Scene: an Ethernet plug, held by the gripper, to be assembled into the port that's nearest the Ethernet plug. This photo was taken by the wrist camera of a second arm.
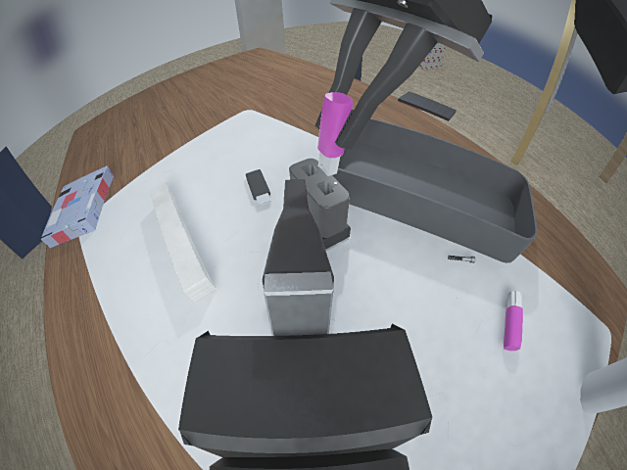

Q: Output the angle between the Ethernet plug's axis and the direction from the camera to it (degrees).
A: 51°
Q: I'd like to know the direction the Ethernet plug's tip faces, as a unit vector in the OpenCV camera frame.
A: [-0.09, 0.59, 0.81]
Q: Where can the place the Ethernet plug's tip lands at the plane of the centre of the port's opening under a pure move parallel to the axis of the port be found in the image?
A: (327, 186)
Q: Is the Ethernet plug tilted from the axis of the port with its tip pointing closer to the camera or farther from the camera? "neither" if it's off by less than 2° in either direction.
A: neither
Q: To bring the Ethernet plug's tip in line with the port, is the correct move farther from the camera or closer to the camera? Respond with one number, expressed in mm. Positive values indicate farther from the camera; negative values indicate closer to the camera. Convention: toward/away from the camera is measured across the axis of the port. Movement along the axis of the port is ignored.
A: -1
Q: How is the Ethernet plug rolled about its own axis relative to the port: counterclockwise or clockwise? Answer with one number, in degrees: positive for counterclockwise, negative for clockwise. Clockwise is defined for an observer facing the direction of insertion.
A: +2
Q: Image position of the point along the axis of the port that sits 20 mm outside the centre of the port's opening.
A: (324, 164)
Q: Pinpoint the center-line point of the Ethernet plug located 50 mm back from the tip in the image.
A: (338, 97)
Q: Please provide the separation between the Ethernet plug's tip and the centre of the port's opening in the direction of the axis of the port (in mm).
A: 15 mm
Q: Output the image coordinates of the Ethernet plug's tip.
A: (327, 169)
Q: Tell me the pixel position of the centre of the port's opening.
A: (324, 187)
